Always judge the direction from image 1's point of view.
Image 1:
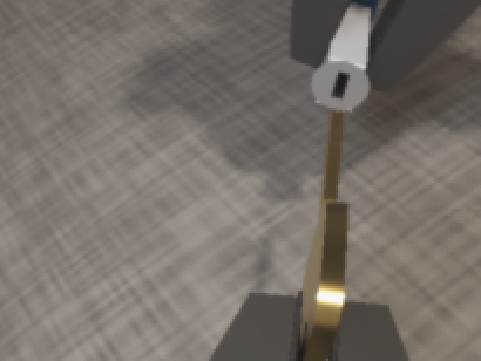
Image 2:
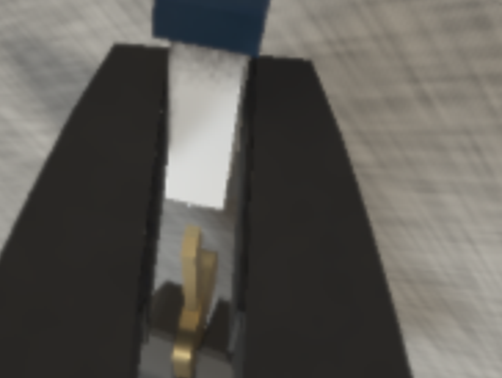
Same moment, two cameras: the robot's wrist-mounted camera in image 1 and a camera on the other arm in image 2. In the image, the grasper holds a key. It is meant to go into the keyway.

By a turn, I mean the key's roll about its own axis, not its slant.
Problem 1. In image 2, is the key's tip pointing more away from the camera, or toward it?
Toward
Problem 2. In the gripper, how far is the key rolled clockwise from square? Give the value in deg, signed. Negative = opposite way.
+7
